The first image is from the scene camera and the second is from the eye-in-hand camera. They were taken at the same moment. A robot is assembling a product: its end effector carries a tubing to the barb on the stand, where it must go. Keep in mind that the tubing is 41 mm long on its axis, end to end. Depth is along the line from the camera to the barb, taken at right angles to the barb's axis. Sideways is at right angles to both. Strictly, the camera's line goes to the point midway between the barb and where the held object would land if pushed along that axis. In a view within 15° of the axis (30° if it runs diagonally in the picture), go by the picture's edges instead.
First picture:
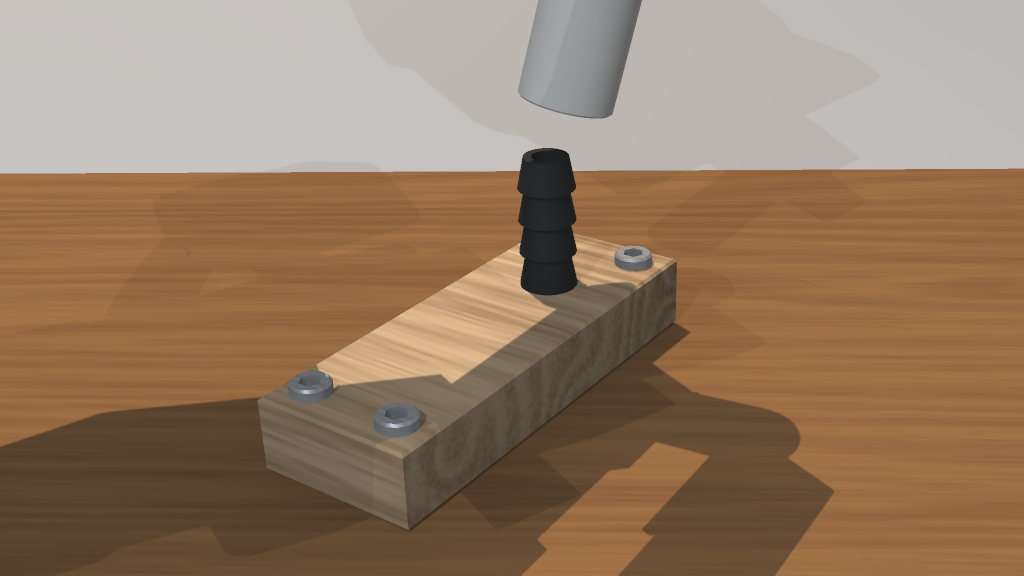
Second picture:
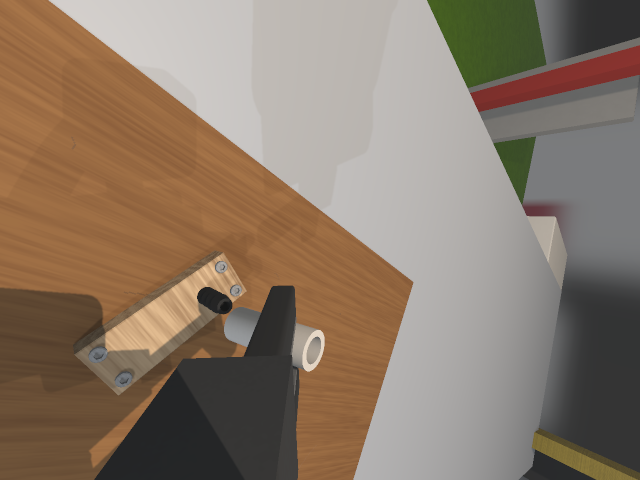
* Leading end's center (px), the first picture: (564, 103)
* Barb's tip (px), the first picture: (545, 156)
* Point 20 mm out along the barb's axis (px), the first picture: (543, 33)
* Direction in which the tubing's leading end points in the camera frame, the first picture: [-0.22, 0.91, 0.36]
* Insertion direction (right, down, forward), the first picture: [0.03, 0.90, 0.44]
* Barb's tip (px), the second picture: (225, 306)
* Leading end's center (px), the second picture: (237, 323)
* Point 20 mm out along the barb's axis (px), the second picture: (246, 318)
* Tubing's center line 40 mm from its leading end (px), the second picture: (312, 349)
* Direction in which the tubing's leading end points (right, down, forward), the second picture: [-0.85, -0.10, 0.52]
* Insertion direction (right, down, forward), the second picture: [-0.68, -0.09, 0.73]
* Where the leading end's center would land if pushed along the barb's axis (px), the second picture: (227, 317)
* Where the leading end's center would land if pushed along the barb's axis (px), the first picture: (565, 165)
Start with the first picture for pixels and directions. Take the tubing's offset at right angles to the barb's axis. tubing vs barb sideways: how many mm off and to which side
3.1 mm, right
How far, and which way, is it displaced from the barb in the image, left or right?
3.1 mm right
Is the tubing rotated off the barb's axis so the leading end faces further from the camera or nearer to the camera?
Nearer
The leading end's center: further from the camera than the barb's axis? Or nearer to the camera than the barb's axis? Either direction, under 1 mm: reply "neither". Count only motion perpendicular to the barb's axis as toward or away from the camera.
Nearer
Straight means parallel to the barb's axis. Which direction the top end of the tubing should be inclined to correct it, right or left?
It should be inclined to the left.
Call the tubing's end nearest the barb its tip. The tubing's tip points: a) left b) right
a
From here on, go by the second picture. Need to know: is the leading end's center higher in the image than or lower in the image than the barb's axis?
Lower
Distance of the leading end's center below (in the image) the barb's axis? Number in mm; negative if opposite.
3.7
